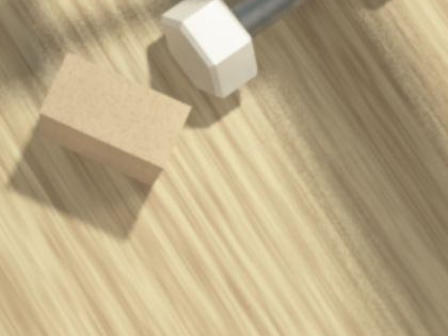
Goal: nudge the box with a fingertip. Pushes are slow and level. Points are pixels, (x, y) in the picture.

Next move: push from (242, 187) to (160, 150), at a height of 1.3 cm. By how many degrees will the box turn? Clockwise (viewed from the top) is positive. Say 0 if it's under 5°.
0
